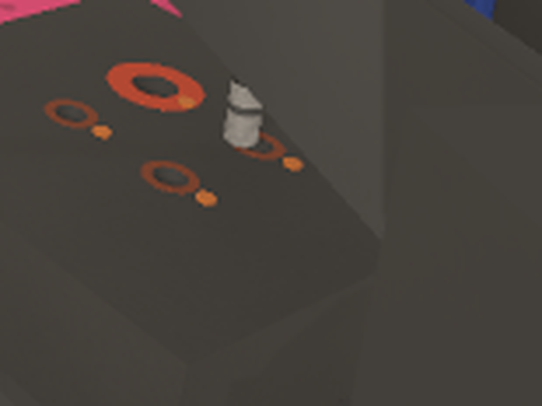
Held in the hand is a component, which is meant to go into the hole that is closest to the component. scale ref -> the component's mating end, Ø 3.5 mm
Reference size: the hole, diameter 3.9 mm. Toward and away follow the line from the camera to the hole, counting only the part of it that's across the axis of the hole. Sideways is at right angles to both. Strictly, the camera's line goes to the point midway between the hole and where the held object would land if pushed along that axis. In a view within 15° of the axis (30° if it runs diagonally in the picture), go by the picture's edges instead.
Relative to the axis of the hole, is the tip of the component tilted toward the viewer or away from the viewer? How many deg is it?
Unclear from this view: somewhere between 11° toward and 20° away. A closer look or another angle would help.
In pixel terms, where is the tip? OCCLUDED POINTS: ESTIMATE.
[240, 142]
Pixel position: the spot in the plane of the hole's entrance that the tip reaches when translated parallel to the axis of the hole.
[237, 152]
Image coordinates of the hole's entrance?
[255, 144]
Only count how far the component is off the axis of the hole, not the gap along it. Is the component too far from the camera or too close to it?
Too close to the camera, by 3 mm.
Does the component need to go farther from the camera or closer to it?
Farther from the camera, by 3 mm.
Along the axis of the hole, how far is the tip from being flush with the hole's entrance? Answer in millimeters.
1 mm
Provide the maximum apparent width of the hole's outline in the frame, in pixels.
37 px
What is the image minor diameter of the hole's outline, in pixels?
16 px
